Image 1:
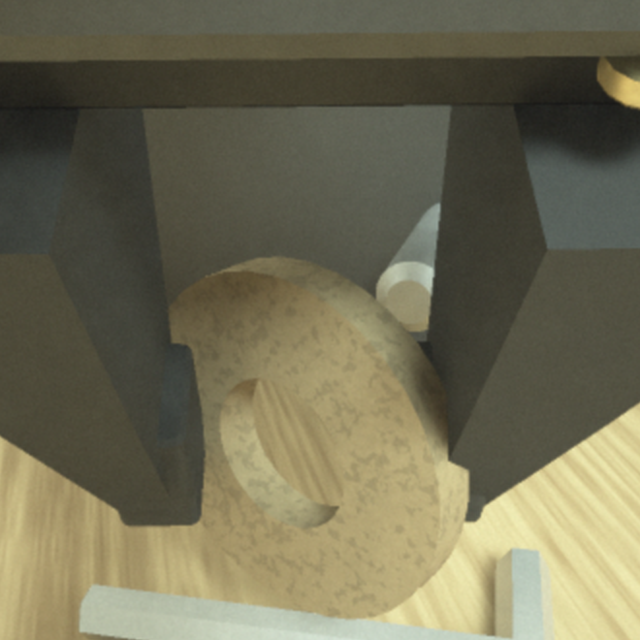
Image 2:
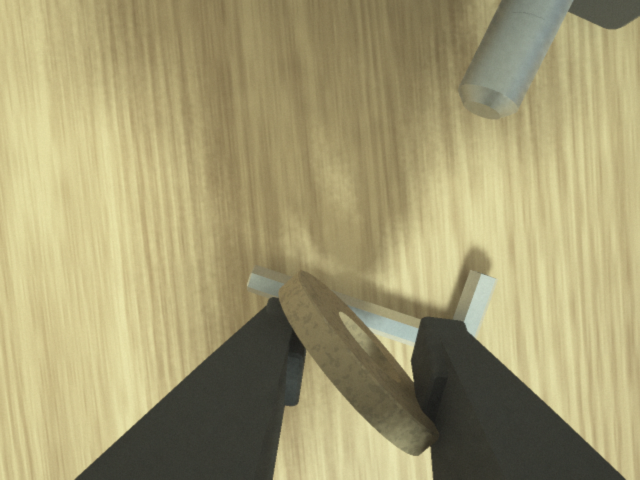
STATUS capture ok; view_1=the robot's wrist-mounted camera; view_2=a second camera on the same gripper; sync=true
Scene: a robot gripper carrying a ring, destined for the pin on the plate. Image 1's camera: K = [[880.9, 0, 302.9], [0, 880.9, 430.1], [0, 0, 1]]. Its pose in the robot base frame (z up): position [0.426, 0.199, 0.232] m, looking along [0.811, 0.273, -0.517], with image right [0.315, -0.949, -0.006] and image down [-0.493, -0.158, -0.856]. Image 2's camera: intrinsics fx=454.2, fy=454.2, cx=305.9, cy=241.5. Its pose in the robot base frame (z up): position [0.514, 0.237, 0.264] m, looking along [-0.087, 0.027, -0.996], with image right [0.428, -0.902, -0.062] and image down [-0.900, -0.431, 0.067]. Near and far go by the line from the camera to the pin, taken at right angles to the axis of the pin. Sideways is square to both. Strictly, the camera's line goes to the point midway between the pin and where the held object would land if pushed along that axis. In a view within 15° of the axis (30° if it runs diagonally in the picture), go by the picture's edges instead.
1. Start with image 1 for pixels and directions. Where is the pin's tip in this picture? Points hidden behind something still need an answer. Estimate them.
(409,302)

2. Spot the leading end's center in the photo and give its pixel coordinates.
(311,435)

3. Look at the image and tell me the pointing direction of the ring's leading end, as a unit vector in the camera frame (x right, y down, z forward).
[0.64, -0.40, 0.66]

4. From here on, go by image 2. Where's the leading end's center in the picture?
(369,345)

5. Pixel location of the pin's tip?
(481,110)

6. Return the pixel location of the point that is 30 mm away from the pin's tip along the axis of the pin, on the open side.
(404,265)

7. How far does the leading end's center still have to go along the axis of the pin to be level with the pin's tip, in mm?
45 mm

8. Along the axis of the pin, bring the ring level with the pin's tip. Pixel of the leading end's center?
(489,104)

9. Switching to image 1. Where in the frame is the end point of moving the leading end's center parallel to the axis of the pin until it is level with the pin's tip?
(410,274)

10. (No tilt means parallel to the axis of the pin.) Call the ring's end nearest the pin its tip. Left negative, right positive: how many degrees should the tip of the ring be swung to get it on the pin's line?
-19°

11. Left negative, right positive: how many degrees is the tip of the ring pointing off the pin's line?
19°

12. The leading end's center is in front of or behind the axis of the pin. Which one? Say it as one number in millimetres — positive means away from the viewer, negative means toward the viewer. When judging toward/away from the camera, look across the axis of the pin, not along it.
-4

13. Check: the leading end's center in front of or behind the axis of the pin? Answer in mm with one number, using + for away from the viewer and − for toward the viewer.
-4
